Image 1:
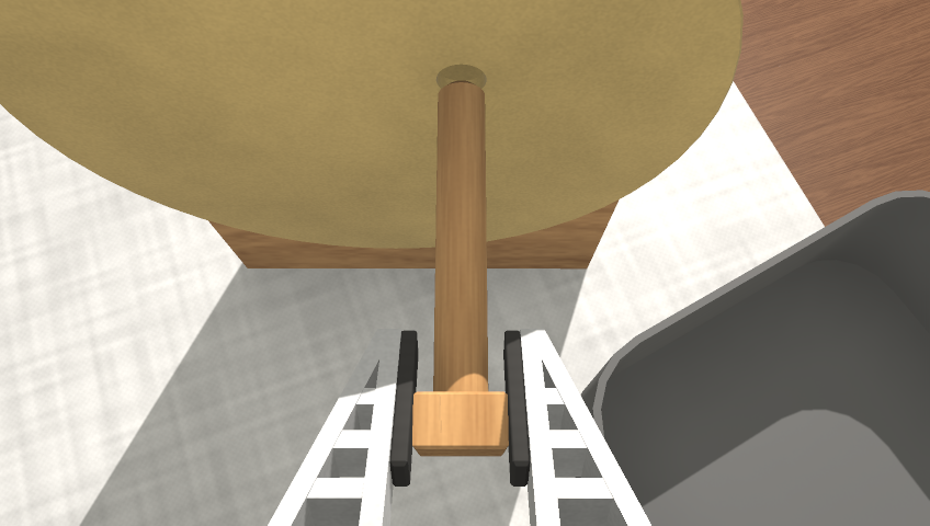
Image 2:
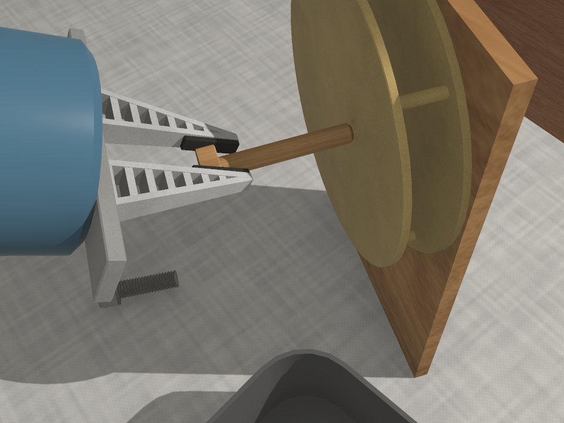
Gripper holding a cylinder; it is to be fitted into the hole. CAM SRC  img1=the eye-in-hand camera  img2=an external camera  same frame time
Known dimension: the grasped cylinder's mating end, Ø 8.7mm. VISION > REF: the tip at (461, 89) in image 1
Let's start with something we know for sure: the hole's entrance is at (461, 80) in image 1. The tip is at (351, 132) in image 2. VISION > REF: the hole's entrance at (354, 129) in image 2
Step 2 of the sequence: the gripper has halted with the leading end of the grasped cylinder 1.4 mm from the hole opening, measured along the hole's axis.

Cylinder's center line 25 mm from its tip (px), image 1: (461, 212)
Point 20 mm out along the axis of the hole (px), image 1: (461, 175)
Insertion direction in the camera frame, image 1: [0.00, -0.93, 0.36]
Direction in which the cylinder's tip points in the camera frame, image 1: [0.00, -0.94, 0.35]
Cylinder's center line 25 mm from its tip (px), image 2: (295, 147)
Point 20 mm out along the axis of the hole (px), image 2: (309, 141)
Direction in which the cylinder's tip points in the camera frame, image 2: [0.95, -0.27, 0.14]
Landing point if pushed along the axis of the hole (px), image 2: (354, 131)
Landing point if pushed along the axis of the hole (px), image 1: (461, 83)
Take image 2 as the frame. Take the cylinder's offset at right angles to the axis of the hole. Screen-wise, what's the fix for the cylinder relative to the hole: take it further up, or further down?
Take it further up on the screen.
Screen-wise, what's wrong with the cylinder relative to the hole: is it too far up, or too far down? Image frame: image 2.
It's too far down on the screen.
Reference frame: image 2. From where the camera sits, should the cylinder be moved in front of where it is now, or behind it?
in front
